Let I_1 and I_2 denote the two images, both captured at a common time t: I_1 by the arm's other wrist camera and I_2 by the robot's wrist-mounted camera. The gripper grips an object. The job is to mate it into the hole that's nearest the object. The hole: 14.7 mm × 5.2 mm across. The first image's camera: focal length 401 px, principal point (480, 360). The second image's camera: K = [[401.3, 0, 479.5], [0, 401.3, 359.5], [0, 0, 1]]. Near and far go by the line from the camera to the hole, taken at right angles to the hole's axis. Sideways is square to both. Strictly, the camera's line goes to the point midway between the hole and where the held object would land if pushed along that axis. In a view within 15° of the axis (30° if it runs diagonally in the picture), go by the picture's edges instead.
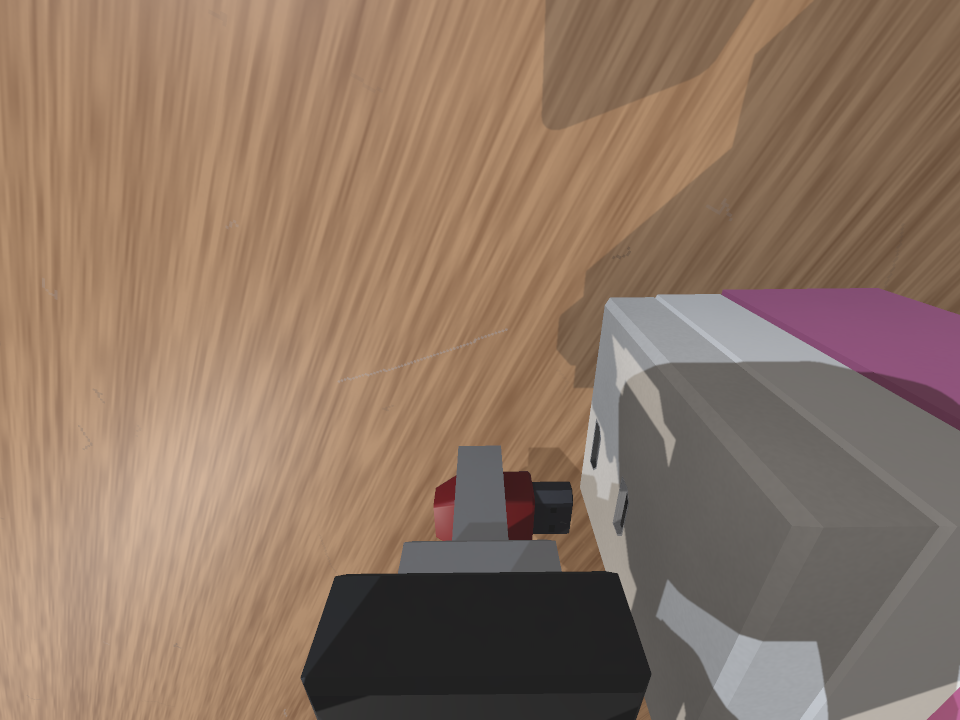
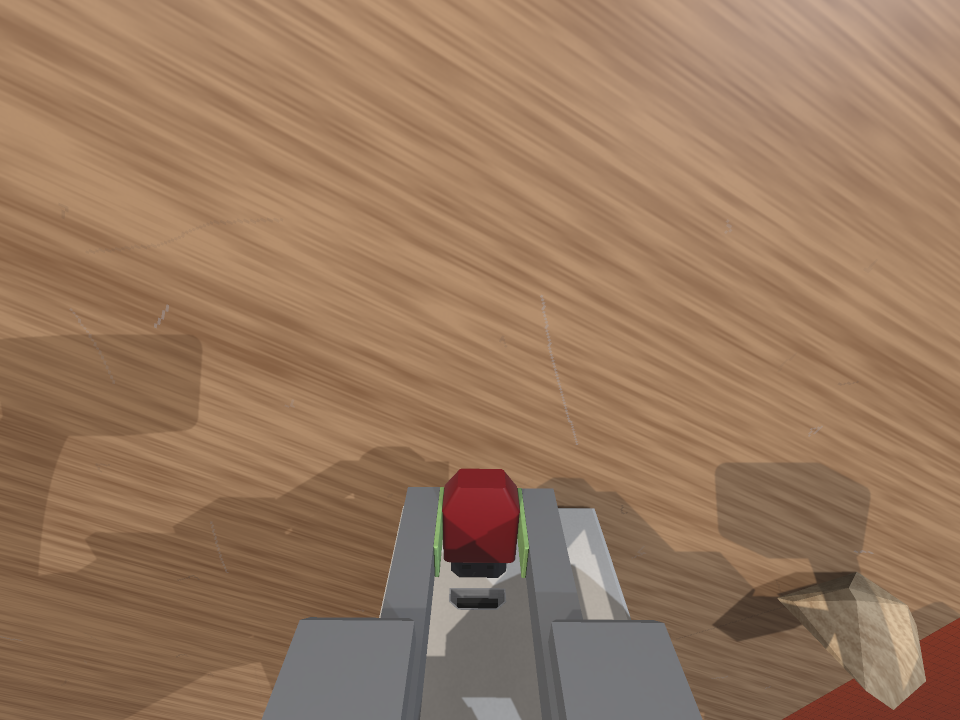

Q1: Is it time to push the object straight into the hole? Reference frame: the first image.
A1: Yes. It's lined up and straight, so slide it straight in.
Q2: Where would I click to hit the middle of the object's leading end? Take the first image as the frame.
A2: (569, 511)
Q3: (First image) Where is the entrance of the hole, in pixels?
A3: (621, 509)
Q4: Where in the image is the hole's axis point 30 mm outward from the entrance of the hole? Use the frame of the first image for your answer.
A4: (492, 511)
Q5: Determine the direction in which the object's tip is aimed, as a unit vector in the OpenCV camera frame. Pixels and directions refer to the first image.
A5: [1.00, -0.01, 0.00]
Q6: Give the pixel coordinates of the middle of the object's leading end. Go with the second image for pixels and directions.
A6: (478, 570)
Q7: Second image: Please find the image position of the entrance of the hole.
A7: (477, 598)
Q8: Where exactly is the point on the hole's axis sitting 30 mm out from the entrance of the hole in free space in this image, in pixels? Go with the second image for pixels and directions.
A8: (479, 520)
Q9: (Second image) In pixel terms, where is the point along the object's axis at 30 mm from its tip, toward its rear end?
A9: (481, 482)
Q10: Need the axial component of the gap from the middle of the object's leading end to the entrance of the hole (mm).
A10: 12.2 mm
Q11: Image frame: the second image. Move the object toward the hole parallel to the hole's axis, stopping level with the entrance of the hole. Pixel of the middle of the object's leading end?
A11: (477, 599)
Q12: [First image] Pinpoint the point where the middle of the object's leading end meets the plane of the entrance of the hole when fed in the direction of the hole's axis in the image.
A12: (621, 510)
